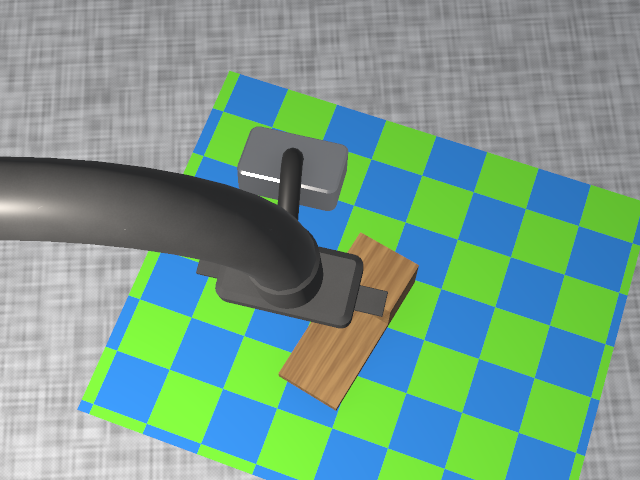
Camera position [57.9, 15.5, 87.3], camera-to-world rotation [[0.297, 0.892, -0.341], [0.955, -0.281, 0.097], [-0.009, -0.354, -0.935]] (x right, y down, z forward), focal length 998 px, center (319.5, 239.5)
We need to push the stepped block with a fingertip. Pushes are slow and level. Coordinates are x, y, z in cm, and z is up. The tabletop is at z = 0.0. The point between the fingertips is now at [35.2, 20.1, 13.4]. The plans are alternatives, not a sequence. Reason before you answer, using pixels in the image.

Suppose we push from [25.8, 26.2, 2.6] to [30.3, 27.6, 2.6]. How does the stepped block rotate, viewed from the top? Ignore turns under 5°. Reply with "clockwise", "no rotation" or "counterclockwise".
Center of mass: [362, 300]
Path: [335, 222] to [366, 261]
Looking along the push, its line passes 2.2 cm left of the center of mass.
Pushing on the left turns it clockwise.
Answer: clockwise

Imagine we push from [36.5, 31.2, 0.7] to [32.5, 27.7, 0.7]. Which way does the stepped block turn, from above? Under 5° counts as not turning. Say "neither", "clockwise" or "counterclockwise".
Center of mass: [362, 300]
Path: [425, 320] to [374, 291]
Looking along the push, its line passes 1.6 cm right of the center of mass.
Pushing on the right turns it counterclockwise.
Answer: counterclockwise

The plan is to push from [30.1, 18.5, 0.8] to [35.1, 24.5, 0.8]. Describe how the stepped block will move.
Center of mass: [362, 300]
Path: [269, 295] to [349, 326]
Looking along the push, its line passes 2.4 cm right of the center of mass.
Pushing on the right turns it counterclockwise.
Answer: It slides, and turns counterclockwise by about 35° (seen from above).

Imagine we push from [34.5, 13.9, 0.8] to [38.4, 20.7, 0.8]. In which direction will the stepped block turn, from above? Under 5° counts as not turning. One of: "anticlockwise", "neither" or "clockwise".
Center of mass: [362, 300]
Path: [233, 355] to [319, 374]
Looking along the push, its line passes 7.2 cm right of the center of mass.
Pushing on the right turns it counterclockwise.
Answer: anticlockwise

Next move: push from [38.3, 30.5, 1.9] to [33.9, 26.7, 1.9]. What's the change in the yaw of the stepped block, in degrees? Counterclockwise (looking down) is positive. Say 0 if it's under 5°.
Center of mass: [362, 300]
Path: [424, 336] to [368, 304]
Looking along the push, its line passes 0.1 cm left of the center of mass.
That leaves almost no lever to turn it.
Answer: 0
